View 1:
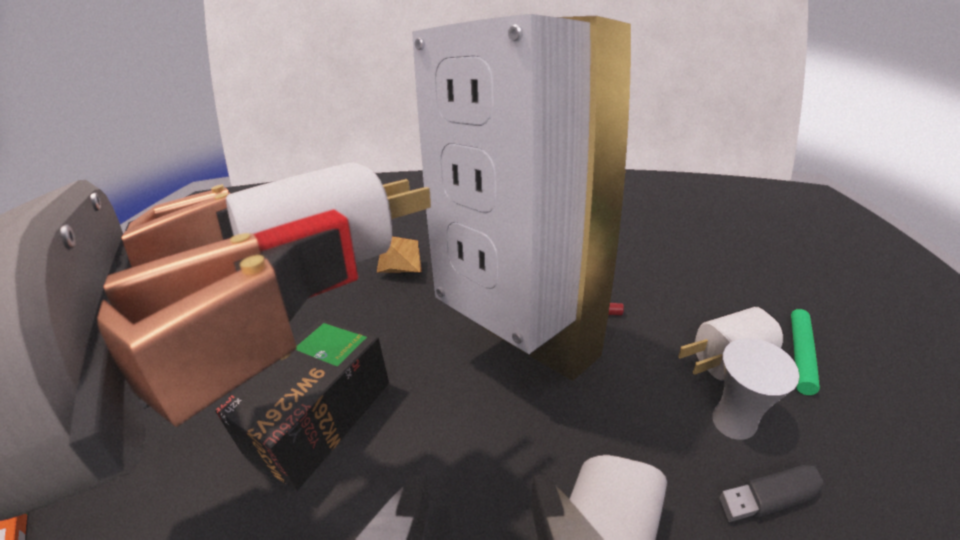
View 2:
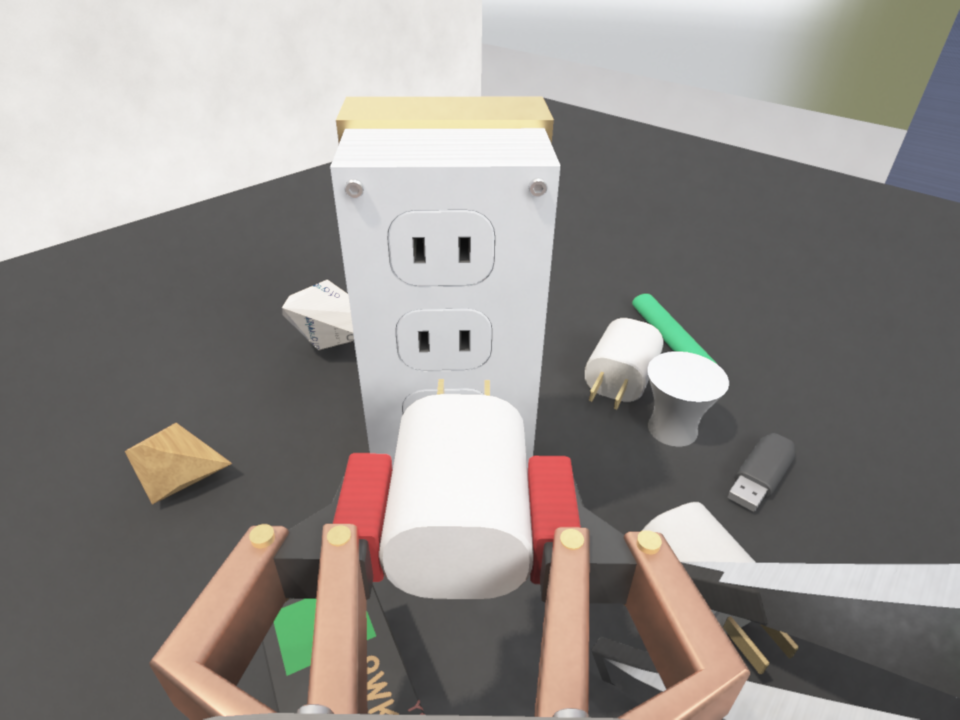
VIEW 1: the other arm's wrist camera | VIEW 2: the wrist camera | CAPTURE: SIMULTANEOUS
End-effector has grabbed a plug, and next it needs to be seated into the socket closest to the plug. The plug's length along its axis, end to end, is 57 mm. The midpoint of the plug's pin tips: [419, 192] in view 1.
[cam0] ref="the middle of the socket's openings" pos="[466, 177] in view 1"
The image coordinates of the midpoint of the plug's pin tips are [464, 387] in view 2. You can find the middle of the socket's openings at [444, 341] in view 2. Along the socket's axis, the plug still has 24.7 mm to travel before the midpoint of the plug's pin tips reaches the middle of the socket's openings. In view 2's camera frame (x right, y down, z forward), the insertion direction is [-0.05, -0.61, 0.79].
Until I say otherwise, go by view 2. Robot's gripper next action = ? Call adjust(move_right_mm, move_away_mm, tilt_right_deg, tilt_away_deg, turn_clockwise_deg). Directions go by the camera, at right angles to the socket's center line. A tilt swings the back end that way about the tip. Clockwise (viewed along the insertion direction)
adjust(-5.5, 1.8, 3, 1, 0)
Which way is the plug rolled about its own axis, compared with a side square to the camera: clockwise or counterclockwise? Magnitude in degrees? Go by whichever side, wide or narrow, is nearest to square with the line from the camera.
Counterclockwise, 2°
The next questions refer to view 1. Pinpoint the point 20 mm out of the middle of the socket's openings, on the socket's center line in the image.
[421, 191]
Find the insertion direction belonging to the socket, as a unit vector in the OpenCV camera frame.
[0.73, -0.35, 0.58]
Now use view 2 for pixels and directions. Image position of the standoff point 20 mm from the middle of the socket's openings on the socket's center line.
[444, 382]
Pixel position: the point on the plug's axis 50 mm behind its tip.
[457, 535]
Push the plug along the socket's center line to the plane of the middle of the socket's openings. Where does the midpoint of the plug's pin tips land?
[461, 336]
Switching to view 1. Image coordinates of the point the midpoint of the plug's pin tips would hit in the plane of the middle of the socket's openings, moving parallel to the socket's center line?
[476, 175]
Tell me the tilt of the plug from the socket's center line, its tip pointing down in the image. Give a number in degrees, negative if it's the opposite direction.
2
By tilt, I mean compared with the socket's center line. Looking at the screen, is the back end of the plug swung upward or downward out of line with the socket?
upward
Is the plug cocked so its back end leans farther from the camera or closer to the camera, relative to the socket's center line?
Farther
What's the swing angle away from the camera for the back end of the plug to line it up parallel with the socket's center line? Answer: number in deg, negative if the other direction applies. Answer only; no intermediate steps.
-3
